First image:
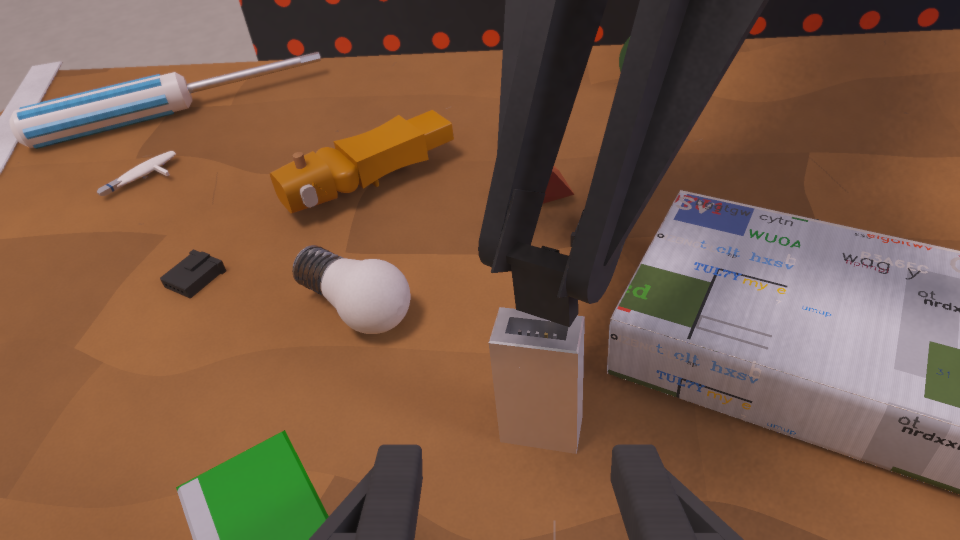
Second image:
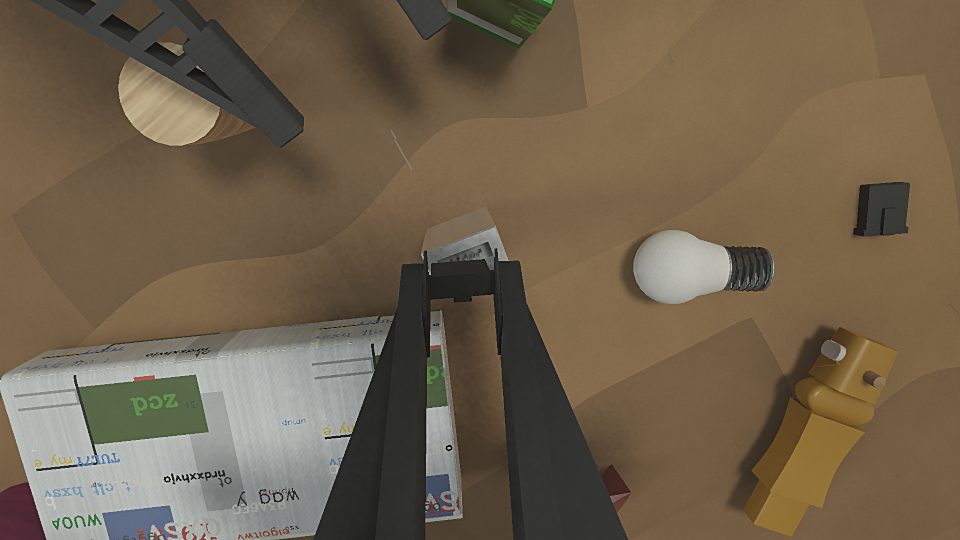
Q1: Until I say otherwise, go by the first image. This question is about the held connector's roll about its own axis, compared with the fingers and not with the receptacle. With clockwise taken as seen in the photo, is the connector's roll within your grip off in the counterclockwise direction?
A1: Yes
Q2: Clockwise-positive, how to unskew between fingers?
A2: +2°
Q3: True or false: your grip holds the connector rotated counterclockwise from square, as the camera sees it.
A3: True
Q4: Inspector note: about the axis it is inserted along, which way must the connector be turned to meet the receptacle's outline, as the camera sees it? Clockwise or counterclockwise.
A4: counterclockwise
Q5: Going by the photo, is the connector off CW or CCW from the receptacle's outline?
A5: It's off 17° CW.
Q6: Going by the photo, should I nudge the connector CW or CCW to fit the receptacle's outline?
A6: Nudge it 17° CCW.
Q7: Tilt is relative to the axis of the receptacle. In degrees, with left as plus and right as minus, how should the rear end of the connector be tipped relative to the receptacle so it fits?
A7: -2°
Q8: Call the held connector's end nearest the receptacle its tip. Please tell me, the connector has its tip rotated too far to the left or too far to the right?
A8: Too far to the right.
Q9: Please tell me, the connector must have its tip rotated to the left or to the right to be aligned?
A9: To the left.
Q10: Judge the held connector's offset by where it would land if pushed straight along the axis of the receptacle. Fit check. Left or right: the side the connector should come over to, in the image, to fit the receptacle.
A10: Left
